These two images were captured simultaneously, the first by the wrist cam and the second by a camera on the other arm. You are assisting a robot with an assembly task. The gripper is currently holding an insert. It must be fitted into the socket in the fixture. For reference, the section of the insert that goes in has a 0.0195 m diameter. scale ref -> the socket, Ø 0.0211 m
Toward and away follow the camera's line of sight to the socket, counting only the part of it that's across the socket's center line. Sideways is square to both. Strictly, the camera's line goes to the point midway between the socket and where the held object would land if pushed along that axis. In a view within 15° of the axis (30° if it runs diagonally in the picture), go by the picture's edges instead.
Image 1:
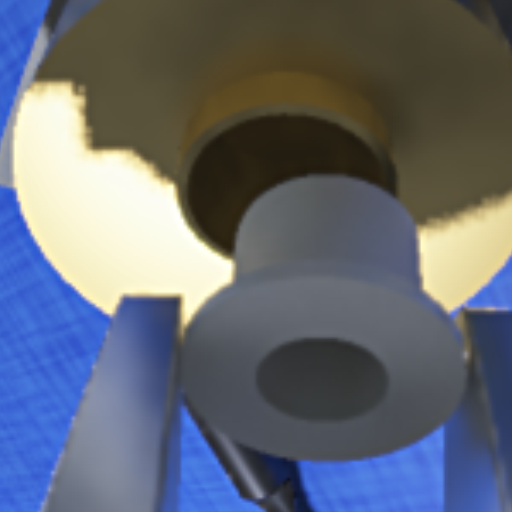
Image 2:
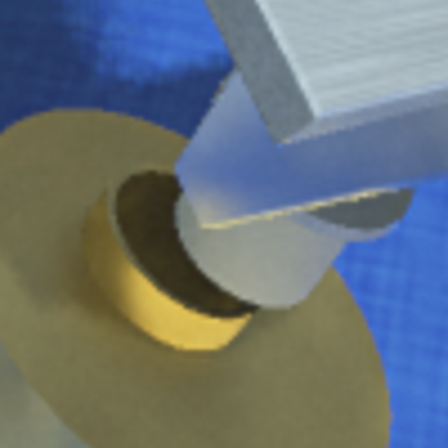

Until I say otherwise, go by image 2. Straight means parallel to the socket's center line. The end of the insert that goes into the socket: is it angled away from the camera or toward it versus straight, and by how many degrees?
Away from the camera, 3°

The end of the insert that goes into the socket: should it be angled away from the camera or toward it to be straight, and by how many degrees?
Toward the camera, 3°
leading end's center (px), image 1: (328, 249)
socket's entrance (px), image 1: (286, 195)
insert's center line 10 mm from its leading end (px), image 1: (325, 316)
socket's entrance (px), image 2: (188, 239)
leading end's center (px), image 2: (246, 241)
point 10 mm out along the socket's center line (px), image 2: (231, 186)
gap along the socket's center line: 3.4 mm
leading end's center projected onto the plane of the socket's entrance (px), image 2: (231, 259)
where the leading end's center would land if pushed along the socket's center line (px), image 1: (326, 227)
